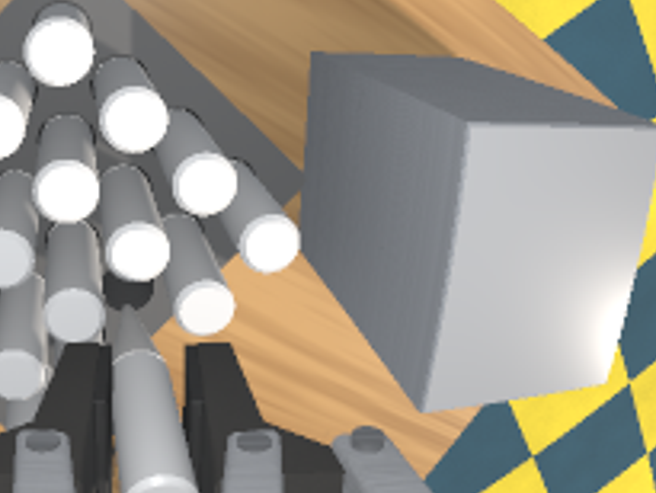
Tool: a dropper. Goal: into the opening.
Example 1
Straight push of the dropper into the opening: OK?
Not yet. Move the dropper 1 mm right. Then push it straight in.
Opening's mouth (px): [126, 287]
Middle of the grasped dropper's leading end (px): [127, 309]
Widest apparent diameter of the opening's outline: 55 px
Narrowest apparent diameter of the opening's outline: 49 px
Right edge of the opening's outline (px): [153, 282]
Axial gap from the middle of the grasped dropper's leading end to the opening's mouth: 11 mm
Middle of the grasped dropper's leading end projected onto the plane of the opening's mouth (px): [123, 288]
